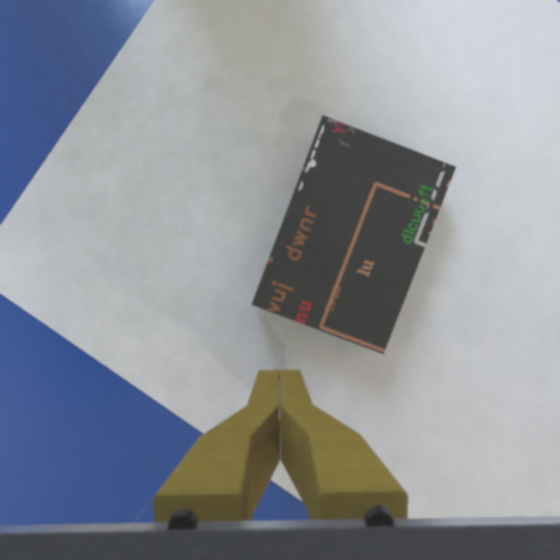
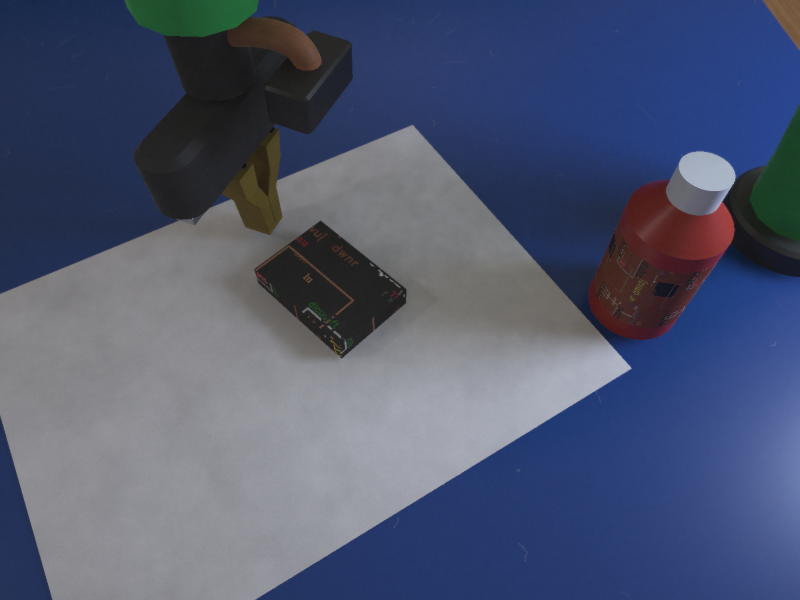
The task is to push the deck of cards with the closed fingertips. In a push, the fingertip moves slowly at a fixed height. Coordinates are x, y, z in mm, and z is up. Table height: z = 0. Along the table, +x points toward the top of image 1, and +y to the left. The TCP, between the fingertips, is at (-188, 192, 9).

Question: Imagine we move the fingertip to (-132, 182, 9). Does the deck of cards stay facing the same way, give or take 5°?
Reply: No.

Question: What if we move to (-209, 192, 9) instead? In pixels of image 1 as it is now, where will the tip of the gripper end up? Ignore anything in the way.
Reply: (279, 440)

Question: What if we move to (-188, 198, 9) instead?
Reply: (266, 392)
